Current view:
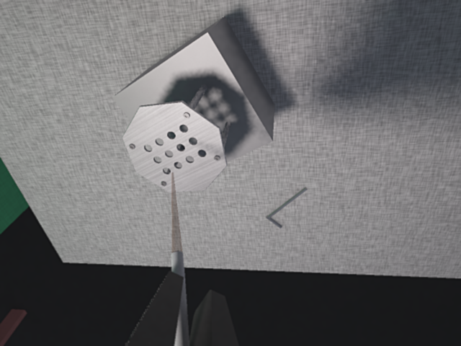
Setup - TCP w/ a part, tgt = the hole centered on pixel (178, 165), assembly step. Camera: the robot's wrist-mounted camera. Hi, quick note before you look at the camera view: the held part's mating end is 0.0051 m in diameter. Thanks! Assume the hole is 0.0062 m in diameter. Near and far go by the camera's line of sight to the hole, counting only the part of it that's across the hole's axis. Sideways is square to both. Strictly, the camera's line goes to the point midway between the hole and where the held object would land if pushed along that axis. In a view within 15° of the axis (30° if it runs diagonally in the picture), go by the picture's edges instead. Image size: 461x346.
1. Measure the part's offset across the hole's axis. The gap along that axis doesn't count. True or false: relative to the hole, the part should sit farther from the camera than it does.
True
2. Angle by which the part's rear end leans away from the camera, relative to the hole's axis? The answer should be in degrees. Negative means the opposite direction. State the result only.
2.3
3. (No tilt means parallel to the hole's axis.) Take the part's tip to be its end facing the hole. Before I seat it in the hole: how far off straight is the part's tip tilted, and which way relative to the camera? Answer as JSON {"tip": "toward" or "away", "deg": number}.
{"tip": "toward", "deg": 2.3}
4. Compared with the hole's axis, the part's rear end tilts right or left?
Right
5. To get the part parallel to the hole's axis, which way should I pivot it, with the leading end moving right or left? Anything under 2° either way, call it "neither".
Right
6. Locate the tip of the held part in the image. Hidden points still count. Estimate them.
[172, 172]
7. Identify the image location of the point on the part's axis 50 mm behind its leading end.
[176, 244]
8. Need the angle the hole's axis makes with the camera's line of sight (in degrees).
37.1°
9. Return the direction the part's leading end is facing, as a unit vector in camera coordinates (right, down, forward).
[-0.17, -0.71, 0.69]
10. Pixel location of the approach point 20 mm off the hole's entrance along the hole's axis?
[169, 181]
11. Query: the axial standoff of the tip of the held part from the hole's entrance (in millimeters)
34.5 mm
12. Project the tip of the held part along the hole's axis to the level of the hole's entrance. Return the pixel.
[187, 145]
